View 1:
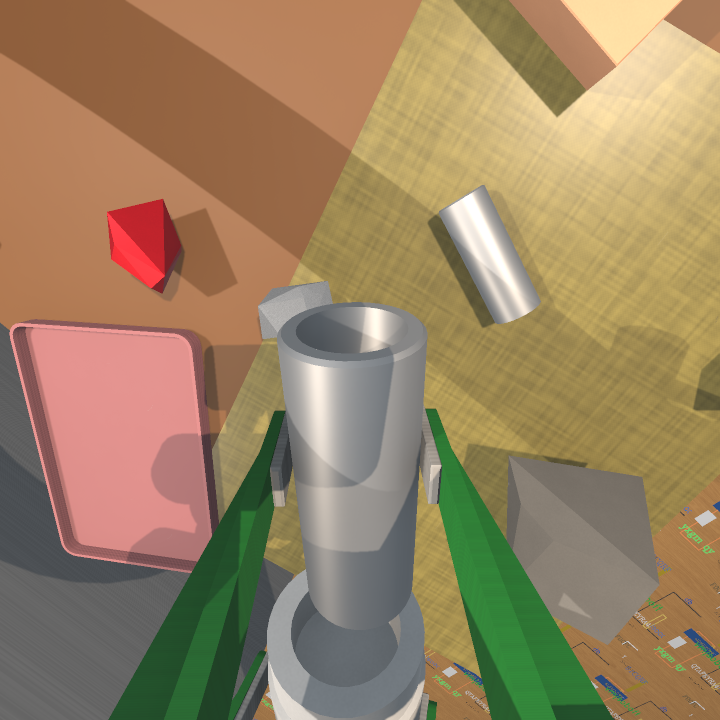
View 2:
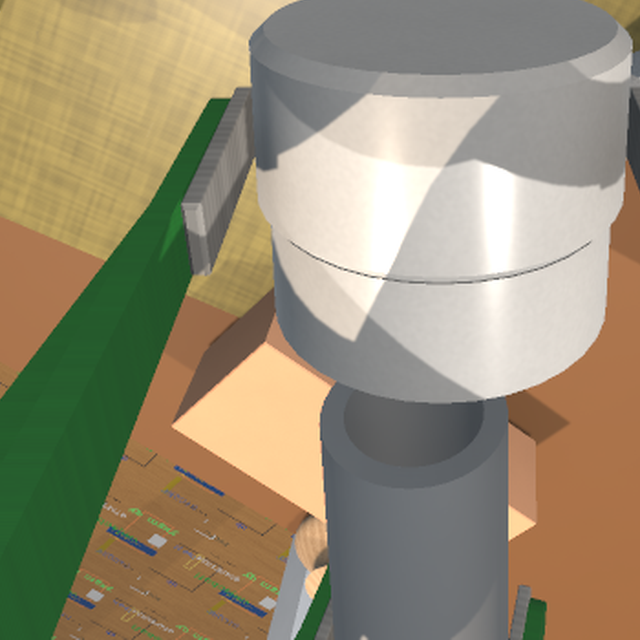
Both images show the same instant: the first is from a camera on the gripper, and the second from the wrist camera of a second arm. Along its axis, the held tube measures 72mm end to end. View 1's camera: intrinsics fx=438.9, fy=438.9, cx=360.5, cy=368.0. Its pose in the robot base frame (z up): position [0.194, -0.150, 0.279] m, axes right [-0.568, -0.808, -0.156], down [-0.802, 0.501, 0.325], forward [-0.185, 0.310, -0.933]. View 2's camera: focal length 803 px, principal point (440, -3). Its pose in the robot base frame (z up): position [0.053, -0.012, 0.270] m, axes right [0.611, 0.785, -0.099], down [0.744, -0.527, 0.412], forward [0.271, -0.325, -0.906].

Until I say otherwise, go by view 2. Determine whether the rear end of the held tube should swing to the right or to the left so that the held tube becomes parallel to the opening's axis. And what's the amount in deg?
Left, 1°
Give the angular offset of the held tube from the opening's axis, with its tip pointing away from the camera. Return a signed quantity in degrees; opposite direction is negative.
-1
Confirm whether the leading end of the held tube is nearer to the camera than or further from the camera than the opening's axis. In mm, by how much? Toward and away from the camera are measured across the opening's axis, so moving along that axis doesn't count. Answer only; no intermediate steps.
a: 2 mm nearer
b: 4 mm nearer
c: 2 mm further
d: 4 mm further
c
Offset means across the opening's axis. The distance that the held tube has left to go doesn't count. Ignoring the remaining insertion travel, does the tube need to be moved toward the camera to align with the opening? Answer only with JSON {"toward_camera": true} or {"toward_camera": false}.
{"toward_camera": true}
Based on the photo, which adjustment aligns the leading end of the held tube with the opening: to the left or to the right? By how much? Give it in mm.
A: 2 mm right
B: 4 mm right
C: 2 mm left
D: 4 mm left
B
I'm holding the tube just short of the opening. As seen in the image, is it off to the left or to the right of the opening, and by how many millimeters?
To the left, 4 mm
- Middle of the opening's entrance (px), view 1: (346, 625)
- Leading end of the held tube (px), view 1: (360, 577)
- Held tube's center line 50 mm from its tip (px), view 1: (355, 425)
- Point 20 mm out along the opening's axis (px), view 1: (344, 582)
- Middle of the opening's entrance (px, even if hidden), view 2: (440, 286)
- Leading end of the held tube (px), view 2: (414, 410)
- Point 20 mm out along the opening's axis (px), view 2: (440, 408)
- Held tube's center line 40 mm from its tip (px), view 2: (421, 622)
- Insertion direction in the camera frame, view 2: [0.00, -0.97, -0.23]
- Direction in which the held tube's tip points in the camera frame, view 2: [-0.02, -0.97, -0.24]
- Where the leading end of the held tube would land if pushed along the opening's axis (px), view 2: (412, 280)
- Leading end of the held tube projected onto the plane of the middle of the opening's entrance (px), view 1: (360, 623)
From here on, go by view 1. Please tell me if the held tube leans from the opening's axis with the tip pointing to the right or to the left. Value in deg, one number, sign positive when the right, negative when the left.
1
